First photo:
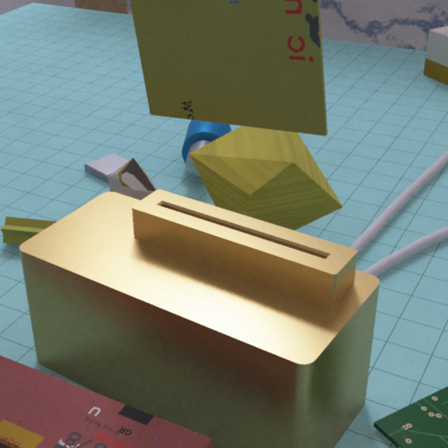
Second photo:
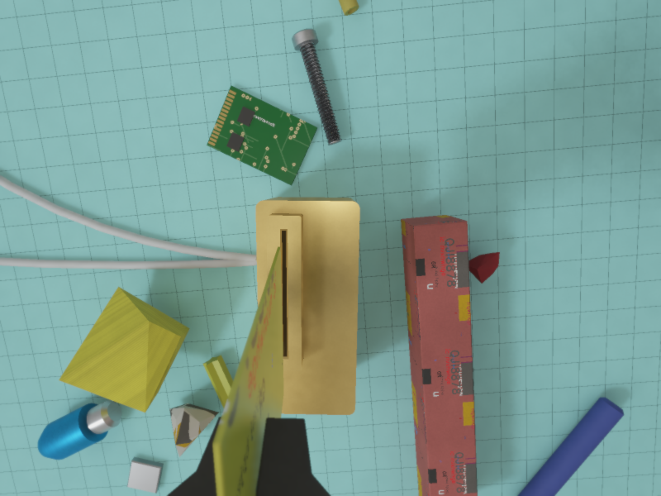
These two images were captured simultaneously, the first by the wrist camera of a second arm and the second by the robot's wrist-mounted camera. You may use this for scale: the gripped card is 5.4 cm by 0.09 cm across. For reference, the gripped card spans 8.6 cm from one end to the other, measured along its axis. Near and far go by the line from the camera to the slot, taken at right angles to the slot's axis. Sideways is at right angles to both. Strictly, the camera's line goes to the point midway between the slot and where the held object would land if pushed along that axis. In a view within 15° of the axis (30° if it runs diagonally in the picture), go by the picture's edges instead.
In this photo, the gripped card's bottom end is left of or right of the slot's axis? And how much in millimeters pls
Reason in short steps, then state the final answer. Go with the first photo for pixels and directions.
Tip at [232, 124], slot at [237, 227]
Gap along the axis ≈ 32.9 mm
Pushed straight in, it lands at [231, 231]
Its miss has a component of 6.1 px left
Scale that way ≈ 3.53 px/mm
Offset = 6.1 / 3.53 = 1.7 mm
Answer: Left, 1.7 mm
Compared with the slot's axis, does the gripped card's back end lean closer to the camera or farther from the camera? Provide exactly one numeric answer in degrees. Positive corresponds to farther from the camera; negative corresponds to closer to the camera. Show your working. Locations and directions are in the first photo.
Tip at [232, 124]
30 mm back along its center line: [218, 10]
If it were straight, that would be at [232, 9]
The difference has a component of 0.4 px farther from the camera
At about 1.11 px/mm, that's 0.4 / 1.11 = 0.4 mm
Its back end leans asin(0.4 / 30) = 1° that way, so its tip points closer to the camera
Answer: 1
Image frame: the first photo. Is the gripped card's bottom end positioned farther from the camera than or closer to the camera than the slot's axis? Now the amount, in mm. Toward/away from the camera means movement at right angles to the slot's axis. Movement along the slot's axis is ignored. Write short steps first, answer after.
The first photo: tip at [232, 124], slot at [237, 227]
The second photo: tip at [281, 323], slot at [284, 295]
Let g be the gap along the axis, d the offset away from the first photo's camera, and s the offset to the right in the first photo
s ≈ -1.7 mm
In the first photo it looks 27.1 mm out along the axis: 0.86 g + 0.51 d = 27.1
In the second photo it looks 8.9 mm out along the axis: 0.3 g + 0.78 d - 0.54 s = 8.9
Solving: g = 33.0 mm, d = -2.4 mm
Answer: Closer, 2.4 mm
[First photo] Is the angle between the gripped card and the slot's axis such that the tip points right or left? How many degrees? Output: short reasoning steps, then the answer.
Tip at [232, 124]
30 mm back along its center line: [218, 10]
If it were straight, that would be at [232, 9]
The difference has a component of 14.8 px left
At about 4.13 px/mm, that's 14.8 / 4.13 = 3.6 mm
Its back end leans asin(3.6 / 30) = 7° that way, so its tip points right
Answer: Right, 7°
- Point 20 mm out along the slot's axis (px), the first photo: [238, 164]
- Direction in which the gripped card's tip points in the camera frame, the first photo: [0.16, 0.86, 0.48]
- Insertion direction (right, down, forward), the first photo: [0.04, 0.86, 0.51]
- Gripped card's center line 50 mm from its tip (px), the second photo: [263, 425]
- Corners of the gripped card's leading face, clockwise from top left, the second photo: [277, 250], [280, 250], [283, 389], [281, 389]
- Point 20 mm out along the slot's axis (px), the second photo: [277, 310]
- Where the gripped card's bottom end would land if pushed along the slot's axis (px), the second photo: [291, 296]
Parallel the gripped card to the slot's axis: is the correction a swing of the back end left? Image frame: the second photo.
Yes
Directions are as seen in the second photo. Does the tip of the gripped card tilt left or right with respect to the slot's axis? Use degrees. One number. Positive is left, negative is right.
5
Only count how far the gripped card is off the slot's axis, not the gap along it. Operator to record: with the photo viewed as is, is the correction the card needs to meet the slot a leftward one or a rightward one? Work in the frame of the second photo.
Leftward
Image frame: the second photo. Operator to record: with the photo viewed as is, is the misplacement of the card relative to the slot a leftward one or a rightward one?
Rightward
